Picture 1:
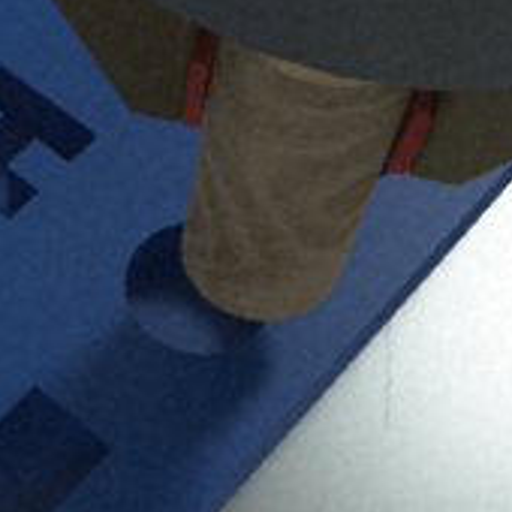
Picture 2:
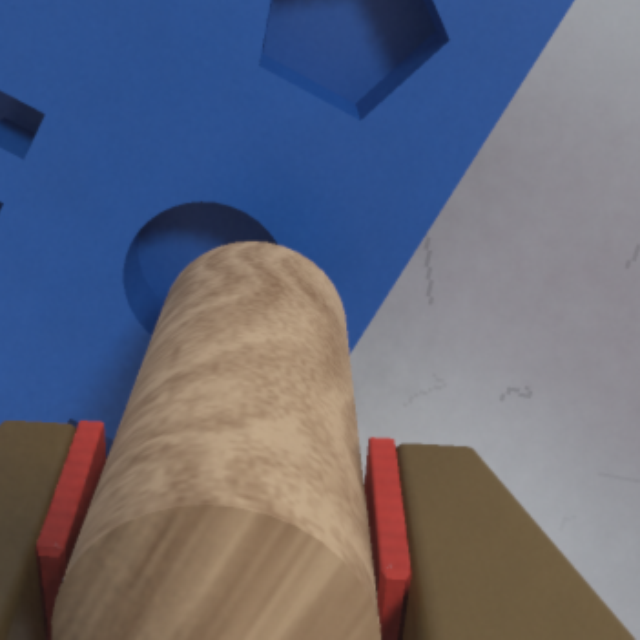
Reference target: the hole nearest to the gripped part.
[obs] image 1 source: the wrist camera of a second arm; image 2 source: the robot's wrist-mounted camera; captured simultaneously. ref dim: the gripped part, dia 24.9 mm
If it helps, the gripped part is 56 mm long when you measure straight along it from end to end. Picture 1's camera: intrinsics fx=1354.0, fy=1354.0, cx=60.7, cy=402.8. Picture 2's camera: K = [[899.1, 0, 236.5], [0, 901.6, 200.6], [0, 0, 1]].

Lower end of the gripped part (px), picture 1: (261, 250)
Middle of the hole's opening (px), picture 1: (199, 286)
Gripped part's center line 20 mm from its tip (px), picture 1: (282, 176)
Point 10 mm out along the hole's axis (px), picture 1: (206, 254)
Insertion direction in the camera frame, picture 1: [-0.02, 0.42, 0.91]
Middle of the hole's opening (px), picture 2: (205, 281)
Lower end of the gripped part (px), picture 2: (253, 328)
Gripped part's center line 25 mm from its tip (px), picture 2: (241, 426)
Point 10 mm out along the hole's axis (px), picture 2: (197, 307)
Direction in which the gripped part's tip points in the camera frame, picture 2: [0.07, -0.29, 0.95]
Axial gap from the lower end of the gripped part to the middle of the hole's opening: 15 mm
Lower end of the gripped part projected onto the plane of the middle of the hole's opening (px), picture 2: (258, 285)
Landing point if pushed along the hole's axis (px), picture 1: (247, 298)
